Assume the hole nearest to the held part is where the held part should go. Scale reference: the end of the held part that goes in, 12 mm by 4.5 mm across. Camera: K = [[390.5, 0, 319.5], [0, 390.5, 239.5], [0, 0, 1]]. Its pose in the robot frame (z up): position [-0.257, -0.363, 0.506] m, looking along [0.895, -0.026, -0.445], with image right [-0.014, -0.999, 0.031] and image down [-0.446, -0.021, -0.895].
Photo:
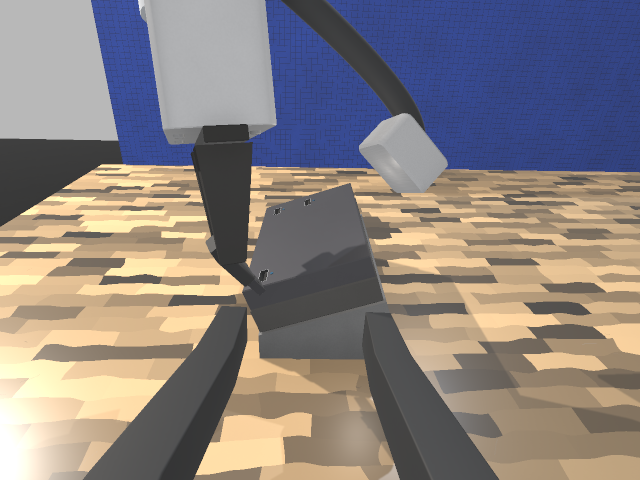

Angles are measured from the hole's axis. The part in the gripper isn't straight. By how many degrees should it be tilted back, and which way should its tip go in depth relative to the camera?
11°, tip toward the camera

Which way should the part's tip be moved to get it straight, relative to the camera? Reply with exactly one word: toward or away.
toward

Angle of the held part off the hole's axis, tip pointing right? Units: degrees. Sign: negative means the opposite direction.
18

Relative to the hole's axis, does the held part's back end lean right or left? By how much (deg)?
18 degrees left

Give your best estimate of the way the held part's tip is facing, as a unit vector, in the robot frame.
[0.27, -0.52, -0.81]

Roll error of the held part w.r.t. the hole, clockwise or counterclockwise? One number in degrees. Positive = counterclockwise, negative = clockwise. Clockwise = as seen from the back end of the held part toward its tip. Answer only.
21

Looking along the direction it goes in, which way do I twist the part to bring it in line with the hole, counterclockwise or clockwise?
Twist it 21° clockwise.

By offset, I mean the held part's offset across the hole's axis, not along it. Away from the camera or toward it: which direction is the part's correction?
Away from the camera.

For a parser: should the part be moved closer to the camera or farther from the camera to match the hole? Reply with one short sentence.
It should be moved farther from the camera.

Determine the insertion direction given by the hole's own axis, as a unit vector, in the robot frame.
[0.00, -0.33, -0.94]

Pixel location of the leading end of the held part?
(259, 287)

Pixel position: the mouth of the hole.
(263, 275)

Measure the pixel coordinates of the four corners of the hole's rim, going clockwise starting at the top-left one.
(260, 271), (268, 269), (266, 280), (257, 282)

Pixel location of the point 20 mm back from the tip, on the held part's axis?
(236, 266)

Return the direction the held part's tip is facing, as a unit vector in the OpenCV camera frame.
[0.49, 0.61, 0.62]

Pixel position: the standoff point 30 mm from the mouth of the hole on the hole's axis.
(243, 231)

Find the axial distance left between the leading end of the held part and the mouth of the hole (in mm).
1.7

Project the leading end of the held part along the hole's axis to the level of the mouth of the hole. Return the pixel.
(260, 290)

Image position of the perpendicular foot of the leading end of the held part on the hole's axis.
(262, 273)
